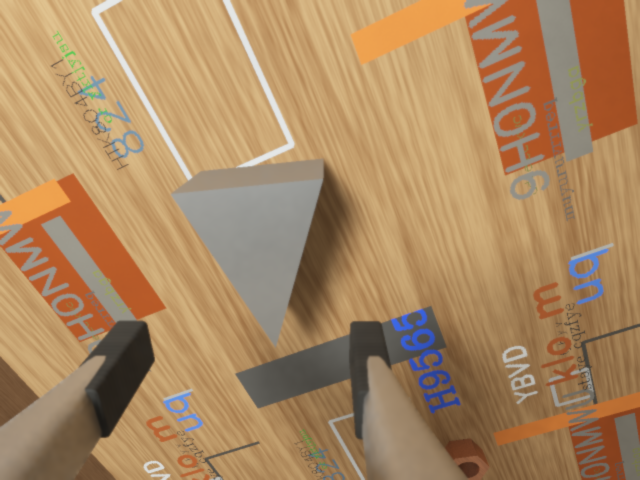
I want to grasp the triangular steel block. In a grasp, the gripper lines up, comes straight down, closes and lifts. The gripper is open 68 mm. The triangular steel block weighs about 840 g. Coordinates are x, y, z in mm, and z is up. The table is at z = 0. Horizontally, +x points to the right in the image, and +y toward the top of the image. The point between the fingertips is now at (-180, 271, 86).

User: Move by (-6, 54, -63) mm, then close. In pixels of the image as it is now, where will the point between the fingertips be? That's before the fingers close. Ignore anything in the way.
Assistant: (253, 150)

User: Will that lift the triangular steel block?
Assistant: No.
